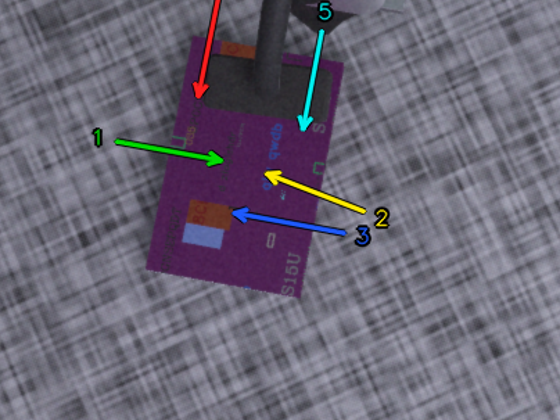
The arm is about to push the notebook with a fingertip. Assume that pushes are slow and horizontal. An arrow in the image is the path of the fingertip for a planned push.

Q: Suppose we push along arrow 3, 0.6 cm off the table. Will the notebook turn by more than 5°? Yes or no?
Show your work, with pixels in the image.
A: The push goes from (343, 233) to (234, 213).
In the image, it goes mostly left.
The center of mass is at (246, 166).
The push's line passes below the center of mass.
Pushing left, below the center of mass, turns it clockwise.
Answer: Yes
